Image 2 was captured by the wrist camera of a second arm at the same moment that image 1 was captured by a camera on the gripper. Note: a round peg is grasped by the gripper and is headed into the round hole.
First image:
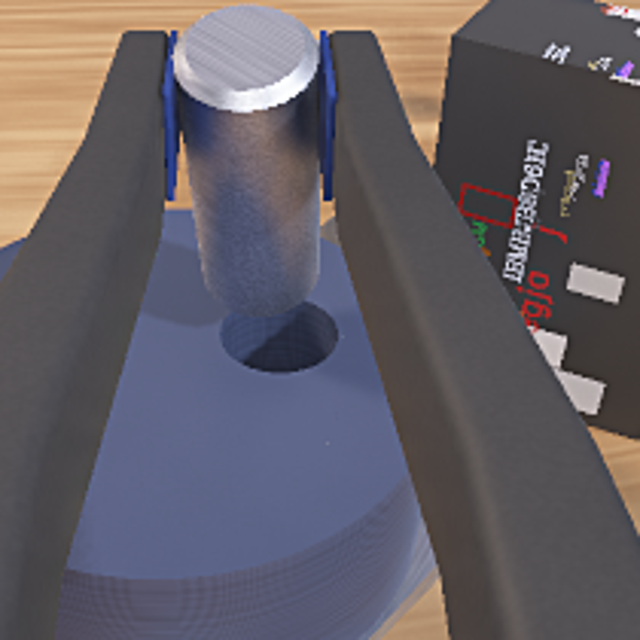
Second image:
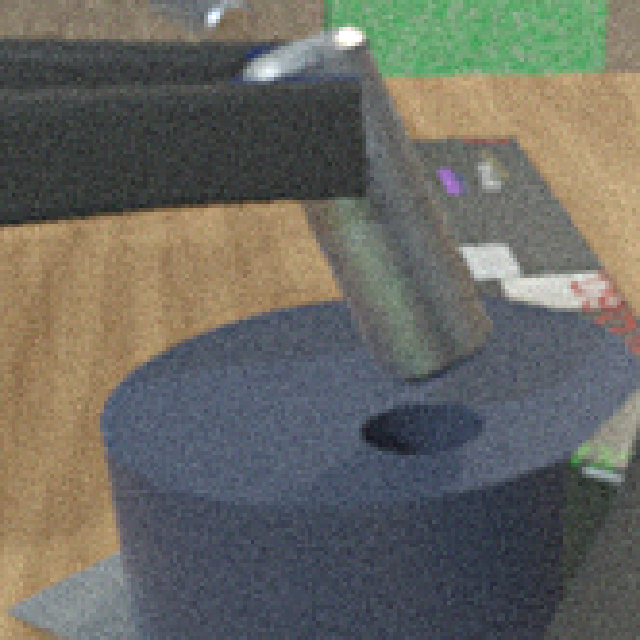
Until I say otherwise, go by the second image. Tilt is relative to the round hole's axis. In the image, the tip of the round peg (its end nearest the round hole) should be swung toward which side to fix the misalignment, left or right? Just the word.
left
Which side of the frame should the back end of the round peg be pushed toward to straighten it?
Right
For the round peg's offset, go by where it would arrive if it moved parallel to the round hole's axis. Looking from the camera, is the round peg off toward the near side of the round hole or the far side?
Far side
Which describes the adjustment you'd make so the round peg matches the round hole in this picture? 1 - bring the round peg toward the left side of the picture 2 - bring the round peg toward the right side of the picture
1
